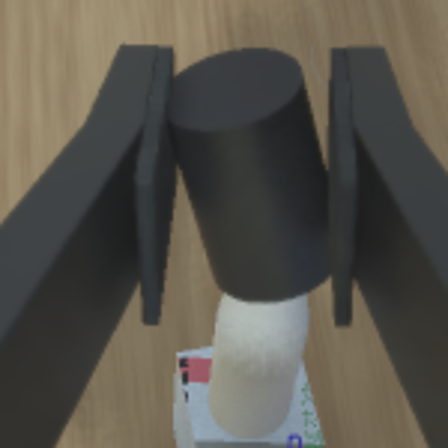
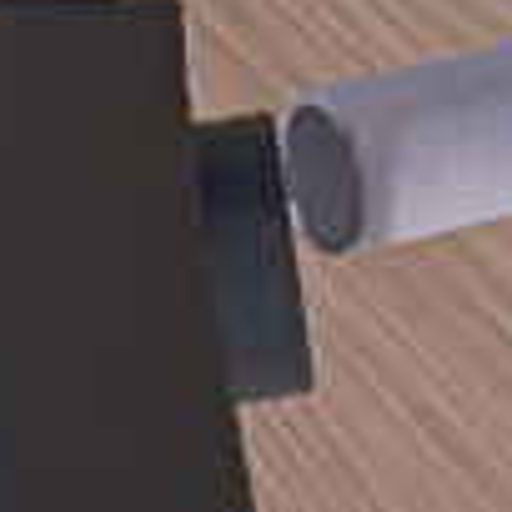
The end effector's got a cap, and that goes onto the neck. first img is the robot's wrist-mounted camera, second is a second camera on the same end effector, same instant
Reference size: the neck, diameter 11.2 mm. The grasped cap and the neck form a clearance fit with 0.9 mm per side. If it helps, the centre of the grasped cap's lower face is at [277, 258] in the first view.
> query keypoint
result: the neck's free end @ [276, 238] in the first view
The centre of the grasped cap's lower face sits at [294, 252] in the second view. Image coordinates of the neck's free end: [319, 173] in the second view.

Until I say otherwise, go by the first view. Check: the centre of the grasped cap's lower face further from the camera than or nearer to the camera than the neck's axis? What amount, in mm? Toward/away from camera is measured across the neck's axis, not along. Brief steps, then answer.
The first view: leading end at [277, 258], neck at [276, 238]
The second view: leading end at [294, 252], neck at [319, 173]
Let g be the gap along the axis, d the offset away from the first view's camera, and s the offset to the right in the first view
s ≈ 0.6 mm
In the first view it looks -2.6 mm out along the axis: 0.49 g + 0.87 d = -2.6
In the second view it looks 2.6 mm out along the axis: 0.88 g + 0.27 d - 0.4 s = 2.6
Solving: g = 5.0 mm, d = -5.8 mm
Answer: nearer, 5.8 mm

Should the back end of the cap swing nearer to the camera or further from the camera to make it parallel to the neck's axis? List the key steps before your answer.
Leading end at [277, 258]
20 mm back along its center line: [244, 136]
If it were straight, that would be at [291, 179]
The difference has a component of 44.0 px further from the camera
At about 6.9 px/mm, that's 44.0 / 6.9 = 6.4 mm
Its back end leans asin(6.4 / 20) = 19° that way, so its leading end points nearer to the camera
Answer: nearer

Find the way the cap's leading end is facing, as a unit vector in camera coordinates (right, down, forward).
[0.21, 0.84, 0.50]

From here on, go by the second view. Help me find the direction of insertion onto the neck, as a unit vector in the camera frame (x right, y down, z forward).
[0.89, -0.23, 0.40]

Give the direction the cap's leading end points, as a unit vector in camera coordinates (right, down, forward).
[0.99, -0.15, -0.05]

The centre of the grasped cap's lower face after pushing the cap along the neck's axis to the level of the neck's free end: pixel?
[362, 235]

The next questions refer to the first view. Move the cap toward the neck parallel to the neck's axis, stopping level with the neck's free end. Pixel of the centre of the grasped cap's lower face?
[274, 275]
